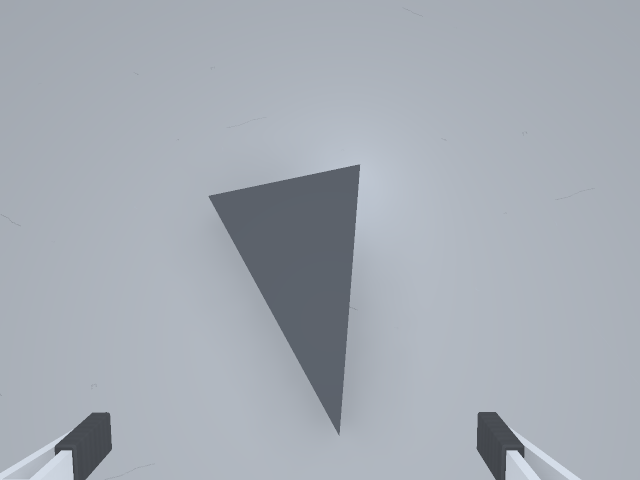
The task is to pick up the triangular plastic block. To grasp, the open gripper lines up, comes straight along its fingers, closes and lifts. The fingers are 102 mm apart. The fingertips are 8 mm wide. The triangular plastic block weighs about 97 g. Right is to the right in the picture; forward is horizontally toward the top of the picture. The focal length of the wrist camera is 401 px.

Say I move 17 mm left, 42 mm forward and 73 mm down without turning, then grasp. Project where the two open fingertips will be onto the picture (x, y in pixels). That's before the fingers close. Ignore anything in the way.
[167, 307] and [377, 306]

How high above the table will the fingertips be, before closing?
13 mm

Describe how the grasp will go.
It's held firmly, and lifts cleanly.
